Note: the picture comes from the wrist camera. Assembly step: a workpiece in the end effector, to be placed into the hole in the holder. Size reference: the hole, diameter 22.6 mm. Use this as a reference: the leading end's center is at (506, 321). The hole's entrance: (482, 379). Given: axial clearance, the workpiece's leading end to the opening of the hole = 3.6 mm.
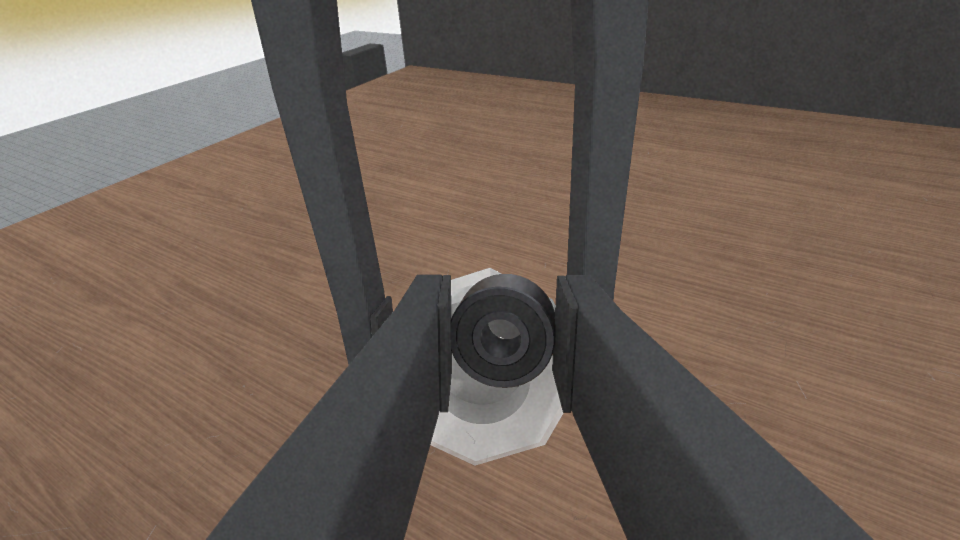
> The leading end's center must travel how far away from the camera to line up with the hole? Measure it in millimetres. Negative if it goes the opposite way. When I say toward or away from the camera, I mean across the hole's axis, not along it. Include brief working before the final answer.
Leading end at (506, 321), hole at (482, 379)
Gap along the axis ≈ 3.6 mm
Pushed straight in, it lands at (505, 317)
Its miss has a component of 60.8 px nearer to the camera
Scale that way ≈ 4.09 px/mm
Offset = 60.8 / 4.09 = 14.9 mm
Answer: 14.9
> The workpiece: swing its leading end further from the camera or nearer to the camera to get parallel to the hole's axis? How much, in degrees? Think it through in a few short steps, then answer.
Leading end at (506, 321)
10 mm back along its center line: (501, 337)
If it were straight, that would be at (508, 335)
The difference has a component of 1.4 px further from the camera
At about 4.63 px/mm, that's 1.4 / 4.63 = 0.3 mm
Its rear end leans asin(0.3 / 10) = 2° that way, so its leading end points nearer to the camera
Answer: Further, 2°
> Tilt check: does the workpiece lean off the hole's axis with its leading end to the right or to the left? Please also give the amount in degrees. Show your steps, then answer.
Leading end at (506, 321)
10 mm back along its center line: (501, 337)
If it were straight, that would be at (508, 335)
The difference has a component of 7.7 px to the left
At about 4.84 px/mm, that's 7.7 / 4.84 = 1.6 mm
Its rear end leans asin(1.6 / 10) = 9° that way, so its leading end points to the right
Answer: Right, 9°
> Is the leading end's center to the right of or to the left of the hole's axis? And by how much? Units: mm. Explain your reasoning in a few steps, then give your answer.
Leading end at (506, 321), hole at (482, 379)
Gap along the axis ≈ 3.6 mm
Pushed straight in, it lands at (505, 317)
Its miss has a component of 28.2 px to the right
Scale that way ≈ 4.29 px/mm
Offset = 28.2 / 4.29 = 6.6 mm
Answer: Right, 6.6 mm
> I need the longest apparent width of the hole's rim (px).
95 px
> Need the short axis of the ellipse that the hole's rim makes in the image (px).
89 px
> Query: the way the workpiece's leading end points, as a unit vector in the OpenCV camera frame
[0.15, -0.23, 0.96]
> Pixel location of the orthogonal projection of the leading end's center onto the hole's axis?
(482, 386)
